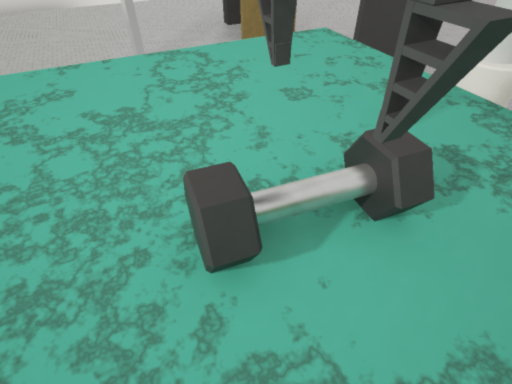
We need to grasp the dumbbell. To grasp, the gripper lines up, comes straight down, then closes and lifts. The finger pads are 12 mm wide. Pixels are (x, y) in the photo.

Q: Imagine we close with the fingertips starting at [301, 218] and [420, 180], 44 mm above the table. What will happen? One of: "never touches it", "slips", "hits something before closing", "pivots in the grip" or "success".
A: hits something before closing
